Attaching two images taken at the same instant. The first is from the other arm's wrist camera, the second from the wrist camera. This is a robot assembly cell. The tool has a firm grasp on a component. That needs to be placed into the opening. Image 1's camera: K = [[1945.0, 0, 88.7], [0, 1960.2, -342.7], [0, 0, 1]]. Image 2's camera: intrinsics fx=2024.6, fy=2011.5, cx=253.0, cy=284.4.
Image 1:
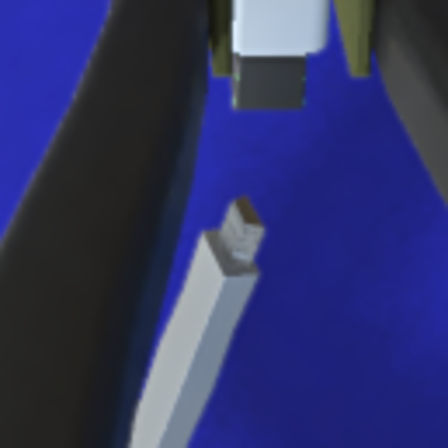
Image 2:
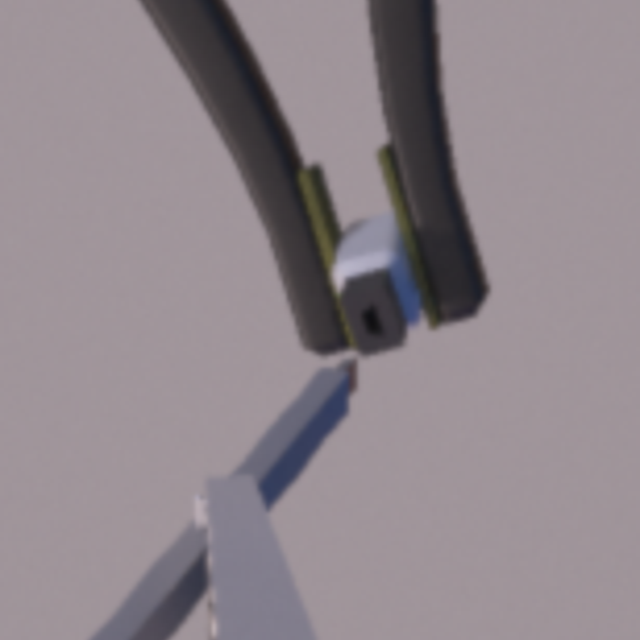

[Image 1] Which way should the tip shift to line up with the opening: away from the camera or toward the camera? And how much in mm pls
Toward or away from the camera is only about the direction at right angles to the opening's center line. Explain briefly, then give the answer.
Image 1: tip at [247, 211], opening at [265, 73]
Image 2: tip at [350, 371], opening at [372, 322]
Let g be the gap along the axis, d the offset away from image 1's camera, and s the offset to the right in image 1
s ≈ -0.8 mm
In image 1 it looks 12.5 mm out along the axis: 0.72 g - 0.7 d = 12.5
In image 2 it looks 6.3 mm out along the axis: 0.42 g + 0.74 d - 0.52 s = 6.3
Solving: g = 16.2 mm, d = -1.2 mm
=> Away, 1.2 mm
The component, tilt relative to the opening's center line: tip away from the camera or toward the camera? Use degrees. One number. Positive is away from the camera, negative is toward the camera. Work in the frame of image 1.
6
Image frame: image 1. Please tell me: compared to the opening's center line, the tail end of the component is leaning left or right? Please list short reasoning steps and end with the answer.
Tip at [247, 211]
30 mm back along its center line: [160, 429]
If it were straight, that would be at [234, 417]
The difference has a component of 71.7 px left
At about 9.99 px/mm, that's 71.7 / 9.99 = 7.2 mm
Its tail end leans asin(7.2 / 30) = 14° that way, so its tip points right
=> Left
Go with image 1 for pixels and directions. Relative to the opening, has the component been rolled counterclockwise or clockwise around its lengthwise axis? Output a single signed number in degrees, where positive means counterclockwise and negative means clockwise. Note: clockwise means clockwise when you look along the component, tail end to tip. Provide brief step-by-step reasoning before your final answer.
Across its tip, its midline runs from [238, 211] to [255, 210]
Matched to the opening, that would run from [237, 209] to [256, 212]
So it's rolled about 19° clockwise
=> -19
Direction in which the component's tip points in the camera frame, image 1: [0.25, -0.85, -0.46]
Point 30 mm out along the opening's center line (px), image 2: [350, 431]
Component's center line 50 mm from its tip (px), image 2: [175, 584]
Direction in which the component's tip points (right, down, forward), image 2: [0.38, -0.39, 0.84]
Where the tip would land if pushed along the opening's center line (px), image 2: [361, 315]
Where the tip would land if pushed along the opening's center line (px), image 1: [255, 83]
